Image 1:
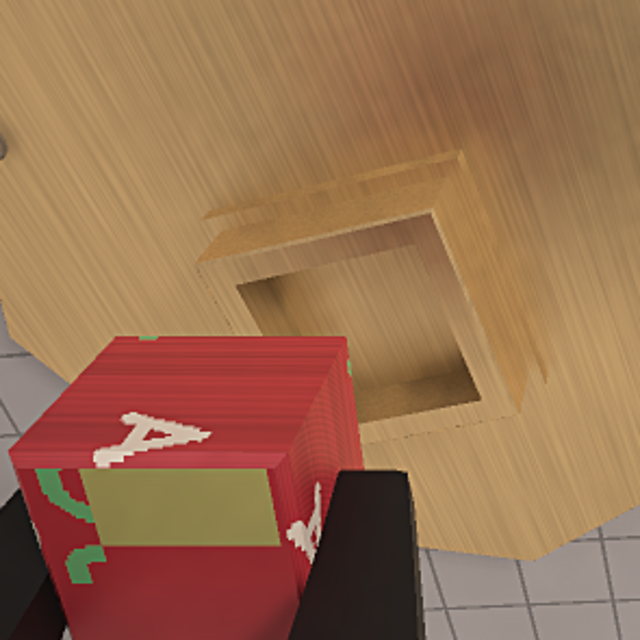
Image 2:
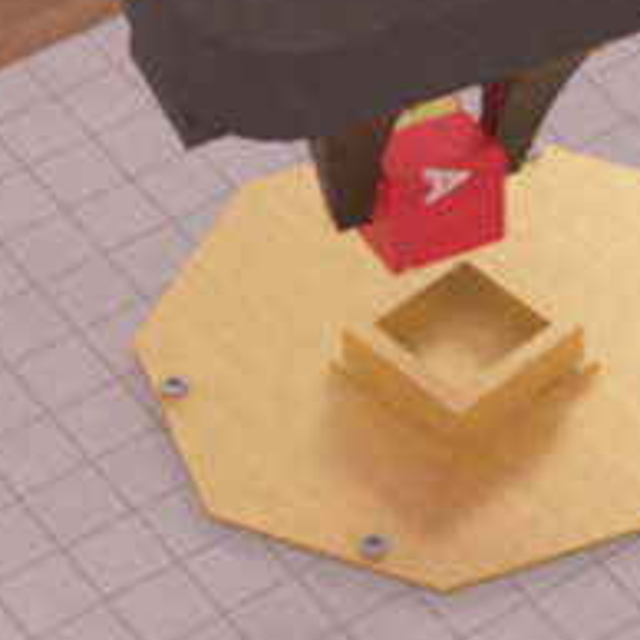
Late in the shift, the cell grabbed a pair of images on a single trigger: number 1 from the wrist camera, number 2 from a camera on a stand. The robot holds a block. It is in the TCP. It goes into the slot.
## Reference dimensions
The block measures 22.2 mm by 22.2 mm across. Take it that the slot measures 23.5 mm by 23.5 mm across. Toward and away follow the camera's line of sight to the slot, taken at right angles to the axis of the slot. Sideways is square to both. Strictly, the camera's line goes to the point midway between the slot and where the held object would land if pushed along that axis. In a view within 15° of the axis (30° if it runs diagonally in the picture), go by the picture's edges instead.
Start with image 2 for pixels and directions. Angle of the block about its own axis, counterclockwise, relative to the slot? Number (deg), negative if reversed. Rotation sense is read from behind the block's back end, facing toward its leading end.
-16

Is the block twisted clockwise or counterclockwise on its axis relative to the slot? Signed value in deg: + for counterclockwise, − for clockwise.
-16

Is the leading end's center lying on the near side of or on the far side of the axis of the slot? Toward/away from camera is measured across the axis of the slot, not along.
Far side

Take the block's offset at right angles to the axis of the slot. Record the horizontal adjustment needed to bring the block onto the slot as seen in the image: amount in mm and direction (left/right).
6 mm right

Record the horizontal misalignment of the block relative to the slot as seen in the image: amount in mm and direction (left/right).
6 mm left

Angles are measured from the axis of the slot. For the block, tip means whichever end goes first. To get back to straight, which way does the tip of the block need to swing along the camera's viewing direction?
Away from the camera
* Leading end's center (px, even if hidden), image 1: [253, 426]
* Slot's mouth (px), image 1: [362, 344]
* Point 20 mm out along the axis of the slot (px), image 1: [312, 450]
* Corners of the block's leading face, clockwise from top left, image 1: [132, 339], [339, 340], [363, 505], [174, 504]
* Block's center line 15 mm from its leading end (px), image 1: [198, 520]
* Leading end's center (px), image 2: [421, 228]
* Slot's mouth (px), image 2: [462, 323]
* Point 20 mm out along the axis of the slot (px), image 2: [458, 244]
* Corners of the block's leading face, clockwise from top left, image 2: [344, 214], [447, 180], [499, 242], [395, 277]
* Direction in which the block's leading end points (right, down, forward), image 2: [-0.03, 0.76, 0.65]
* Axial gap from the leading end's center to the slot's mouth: 22 mm
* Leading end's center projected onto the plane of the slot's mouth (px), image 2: [426, 316]
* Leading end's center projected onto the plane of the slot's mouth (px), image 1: [319, 311]

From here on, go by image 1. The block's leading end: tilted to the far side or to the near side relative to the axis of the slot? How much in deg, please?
6° to the far side
